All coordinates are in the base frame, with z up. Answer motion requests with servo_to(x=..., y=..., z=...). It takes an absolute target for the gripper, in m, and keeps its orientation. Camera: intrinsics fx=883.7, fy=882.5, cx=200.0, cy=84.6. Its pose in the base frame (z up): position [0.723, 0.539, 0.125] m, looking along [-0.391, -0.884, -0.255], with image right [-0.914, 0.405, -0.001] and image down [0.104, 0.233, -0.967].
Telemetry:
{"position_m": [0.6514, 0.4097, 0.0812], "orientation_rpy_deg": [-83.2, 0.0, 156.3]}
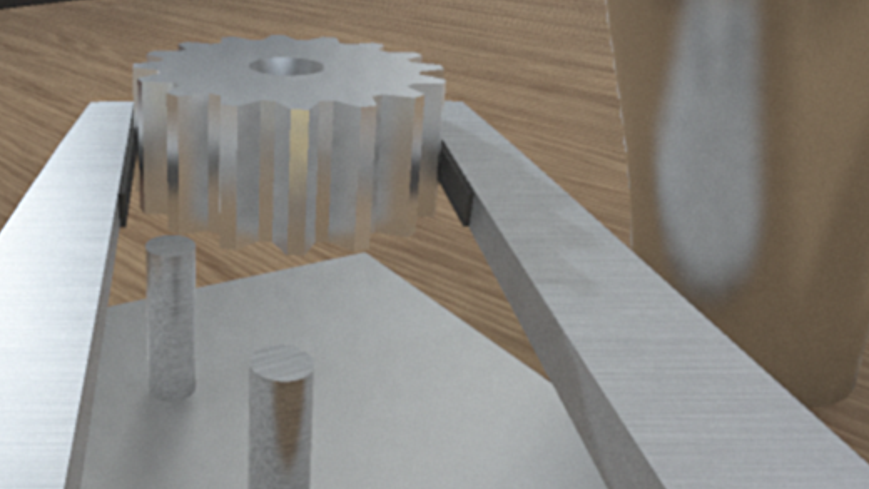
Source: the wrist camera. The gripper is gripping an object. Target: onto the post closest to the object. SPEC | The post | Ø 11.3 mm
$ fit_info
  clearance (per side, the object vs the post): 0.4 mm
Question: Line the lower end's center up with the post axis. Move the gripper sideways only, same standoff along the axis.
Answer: servo_to(x=0.6511, y=0.4099, z=0.0812)
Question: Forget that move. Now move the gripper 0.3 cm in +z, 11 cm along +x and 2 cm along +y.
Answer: servo_to(x=0.7614, y=0.4297, z=0.0842)
